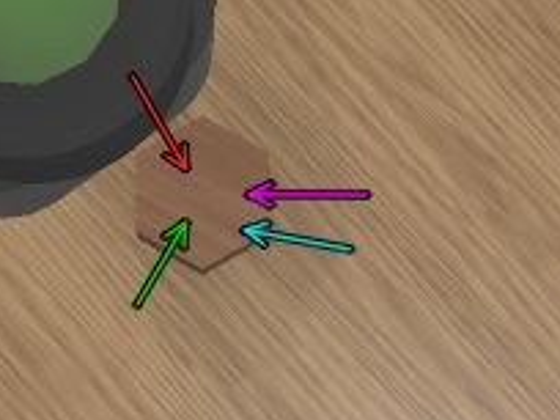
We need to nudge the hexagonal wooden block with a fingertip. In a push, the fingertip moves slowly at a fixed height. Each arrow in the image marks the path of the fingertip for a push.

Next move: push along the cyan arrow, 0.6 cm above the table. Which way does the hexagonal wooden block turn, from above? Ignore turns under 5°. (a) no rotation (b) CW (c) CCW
b

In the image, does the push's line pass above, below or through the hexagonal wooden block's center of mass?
Below it

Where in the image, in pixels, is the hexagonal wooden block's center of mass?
(202, 196)

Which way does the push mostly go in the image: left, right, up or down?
left

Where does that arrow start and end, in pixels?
From (350, 249) to (245, 230)
